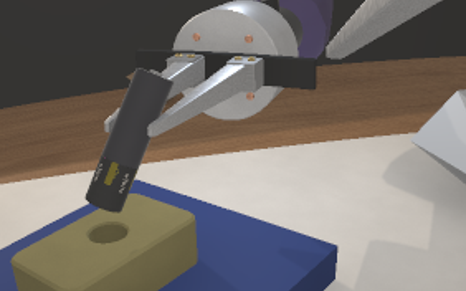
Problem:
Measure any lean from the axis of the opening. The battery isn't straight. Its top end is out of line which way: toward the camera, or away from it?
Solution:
away

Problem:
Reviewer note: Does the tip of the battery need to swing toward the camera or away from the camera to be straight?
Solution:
The tip needs to swing 11° away from the camera.

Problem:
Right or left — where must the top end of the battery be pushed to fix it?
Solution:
It must be pushed to the left.

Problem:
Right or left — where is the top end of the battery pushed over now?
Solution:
It is pushed over to the right.

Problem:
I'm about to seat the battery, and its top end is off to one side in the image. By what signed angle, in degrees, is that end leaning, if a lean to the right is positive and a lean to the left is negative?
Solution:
28°
